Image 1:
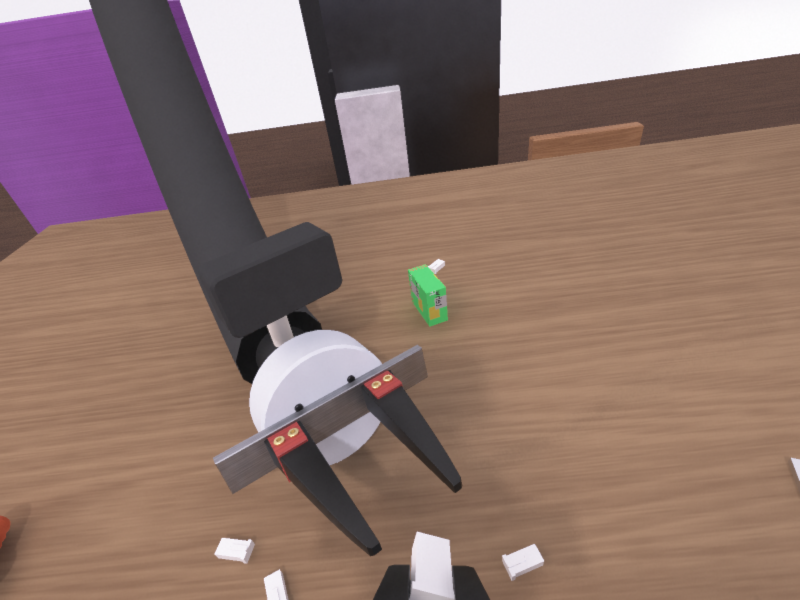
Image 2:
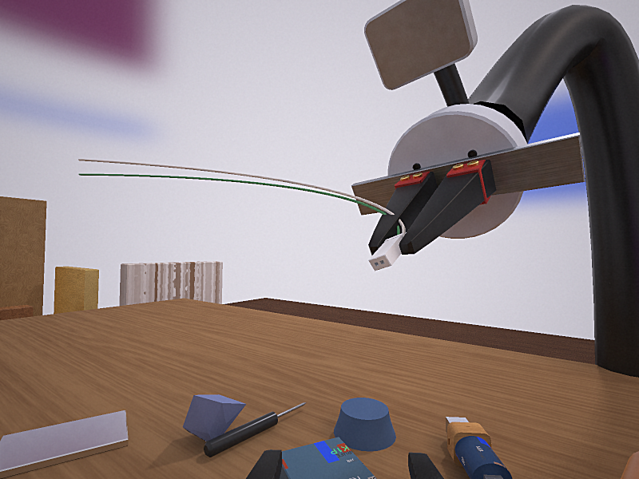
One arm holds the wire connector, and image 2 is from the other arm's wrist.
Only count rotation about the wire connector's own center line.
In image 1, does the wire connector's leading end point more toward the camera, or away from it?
away
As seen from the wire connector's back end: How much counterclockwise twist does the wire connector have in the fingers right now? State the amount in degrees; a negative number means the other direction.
-15.1
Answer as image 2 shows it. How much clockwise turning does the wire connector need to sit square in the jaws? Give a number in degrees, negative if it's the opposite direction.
15.1
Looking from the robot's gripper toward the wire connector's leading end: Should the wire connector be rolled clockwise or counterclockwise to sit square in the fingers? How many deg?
15.1 deg counterclockwise
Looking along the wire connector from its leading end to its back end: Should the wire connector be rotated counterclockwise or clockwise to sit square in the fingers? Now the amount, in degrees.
15.1 deg clockwise
